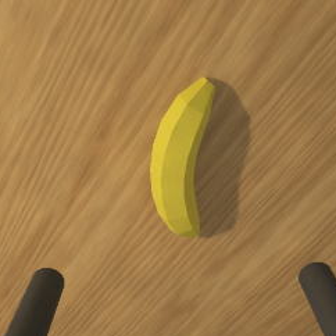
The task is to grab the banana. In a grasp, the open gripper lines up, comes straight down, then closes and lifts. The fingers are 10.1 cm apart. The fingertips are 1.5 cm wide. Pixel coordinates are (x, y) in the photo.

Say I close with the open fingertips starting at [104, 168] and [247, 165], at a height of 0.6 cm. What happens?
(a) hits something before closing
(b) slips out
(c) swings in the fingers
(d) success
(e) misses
d
